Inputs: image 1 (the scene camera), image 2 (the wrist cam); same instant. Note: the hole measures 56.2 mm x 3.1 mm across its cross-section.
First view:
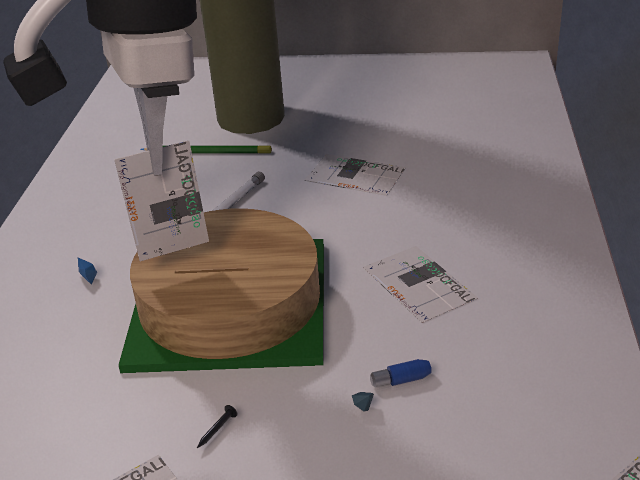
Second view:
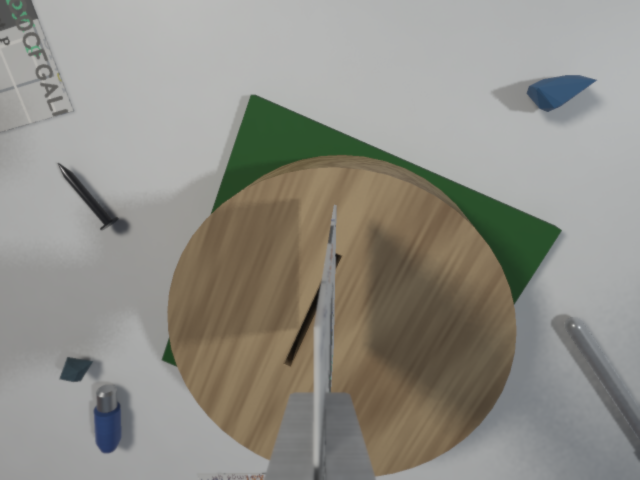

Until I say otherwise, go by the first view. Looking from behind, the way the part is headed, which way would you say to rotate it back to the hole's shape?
Clockwise.
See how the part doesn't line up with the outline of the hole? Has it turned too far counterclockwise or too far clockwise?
counterclockwise
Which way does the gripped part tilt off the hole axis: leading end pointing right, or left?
right
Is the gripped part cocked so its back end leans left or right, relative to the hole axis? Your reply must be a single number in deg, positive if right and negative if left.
-1.7
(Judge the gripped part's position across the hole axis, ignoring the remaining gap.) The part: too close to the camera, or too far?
Too far
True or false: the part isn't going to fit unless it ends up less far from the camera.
True
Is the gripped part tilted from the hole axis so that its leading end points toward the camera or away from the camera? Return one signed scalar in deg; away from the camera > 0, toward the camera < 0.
-2.6
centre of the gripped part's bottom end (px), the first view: (174, 251)
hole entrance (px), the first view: (211, 270)
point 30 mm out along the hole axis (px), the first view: (206, 238)
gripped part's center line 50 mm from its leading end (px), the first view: (162, 194)
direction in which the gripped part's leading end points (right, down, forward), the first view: [0.10, 0.84, 0.54]
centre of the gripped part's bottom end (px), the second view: (333, 279)
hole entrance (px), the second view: (311, 313)
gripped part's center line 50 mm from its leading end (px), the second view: (326, 356)
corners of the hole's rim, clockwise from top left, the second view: (334, 253), (341, 256), (290, 367), (283, 364)
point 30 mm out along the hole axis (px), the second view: (299, 353)
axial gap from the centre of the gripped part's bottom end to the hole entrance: 18.8 mm
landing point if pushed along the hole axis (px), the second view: (337, 261)
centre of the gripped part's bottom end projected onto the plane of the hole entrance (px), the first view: (178, 271)
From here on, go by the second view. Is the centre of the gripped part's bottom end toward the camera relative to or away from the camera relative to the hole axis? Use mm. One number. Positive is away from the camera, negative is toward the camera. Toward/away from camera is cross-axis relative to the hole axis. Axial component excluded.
-25.3
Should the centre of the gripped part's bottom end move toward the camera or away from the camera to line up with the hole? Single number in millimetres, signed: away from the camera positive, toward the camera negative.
25.3
